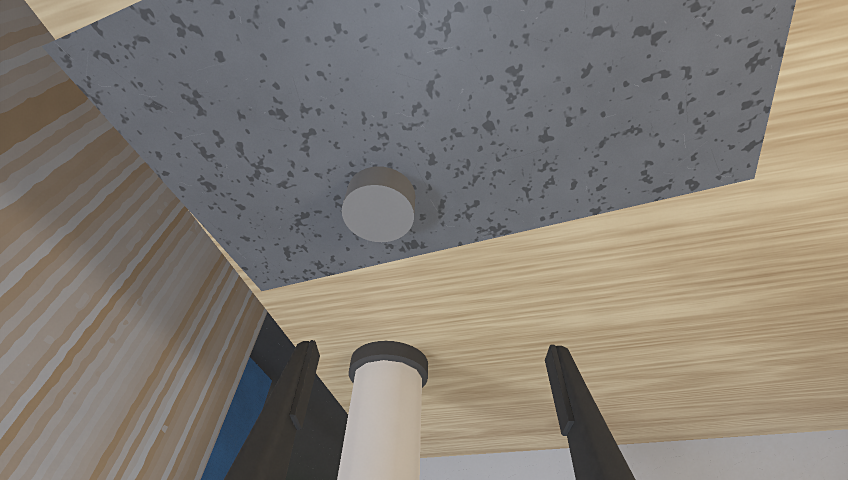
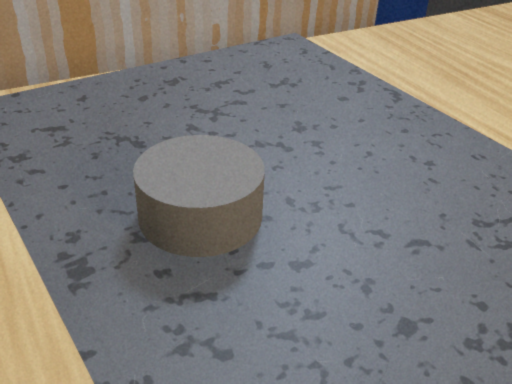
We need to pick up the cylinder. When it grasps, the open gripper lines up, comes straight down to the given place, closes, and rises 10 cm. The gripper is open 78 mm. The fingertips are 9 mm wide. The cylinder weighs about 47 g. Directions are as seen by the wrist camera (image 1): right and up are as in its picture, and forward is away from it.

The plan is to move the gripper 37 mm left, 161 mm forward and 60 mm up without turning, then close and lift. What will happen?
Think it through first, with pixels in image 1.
Open fingertips: (325, 208) and (430, 210)
Their height above the table: 17 mm
Way in: clear.
The fingers overlap it by 7 mm from their tips.
Width at the pads: 52 mm
Once gripped, the pads press on it head-on.
Weight: about 47 g
Center of mass: (379, 205), 0 mm horizontally from the middle of where it's gripped
The pads can hold that.
Answer: It's held firmly, and lifts cleanly.
